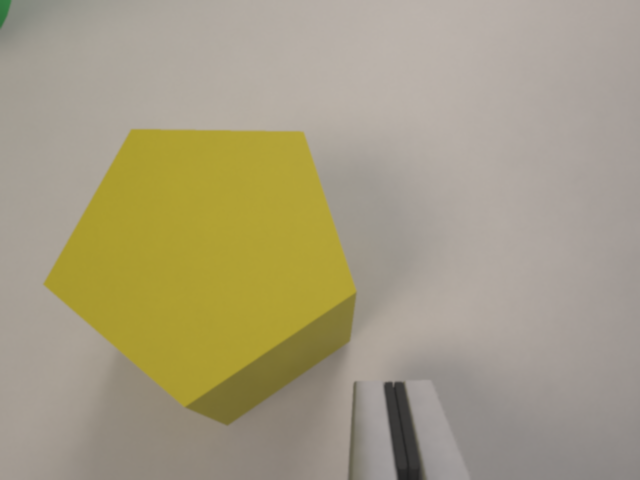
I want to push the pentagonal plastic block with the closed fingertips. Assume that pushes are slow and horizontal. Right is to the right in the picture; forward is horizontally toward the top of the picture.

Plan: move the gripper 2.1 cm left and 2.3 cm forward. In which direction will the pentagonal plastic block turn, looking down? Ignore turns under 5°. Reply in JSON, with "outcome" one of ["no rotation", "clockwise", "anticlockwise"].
{"outcome": "anticlockwise"}
